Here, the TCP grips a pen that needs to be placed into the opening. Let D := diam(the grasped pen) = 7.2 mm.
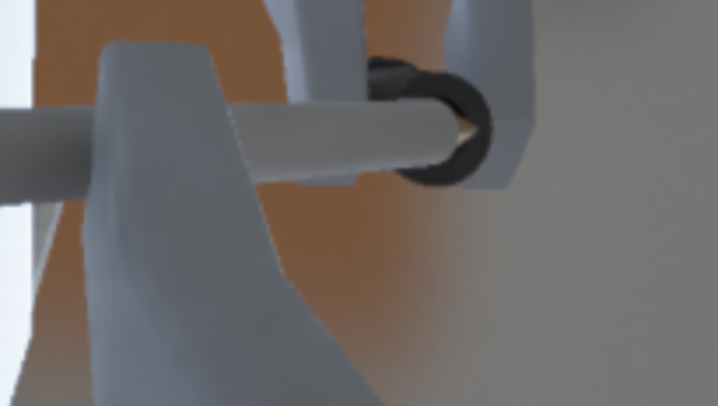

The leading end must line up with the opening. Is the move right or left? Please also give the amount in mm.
left, 4.6 mm

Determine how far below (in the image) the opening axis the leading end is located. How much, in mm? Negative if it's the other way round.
-0.1

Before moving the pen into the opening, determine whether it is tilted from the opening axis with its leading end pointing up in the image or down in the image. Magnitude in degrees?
down, 1 degree

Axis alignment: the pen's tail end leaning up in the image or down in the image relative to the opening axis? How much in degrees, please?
up, 1 degree
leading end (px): (475, 129)
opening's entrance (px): (437, 130)
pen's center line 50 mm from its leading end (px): (272, 142)
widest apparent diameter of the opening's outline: 66 px
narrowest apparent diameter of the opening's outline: 63 px
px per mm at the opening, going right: 8.1
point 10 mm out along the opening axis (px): (452, 134)
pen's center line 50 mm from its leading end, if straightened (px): (583, 158)
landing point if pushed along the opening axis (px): (474, 129)
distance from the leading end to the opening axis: 4.6 mm
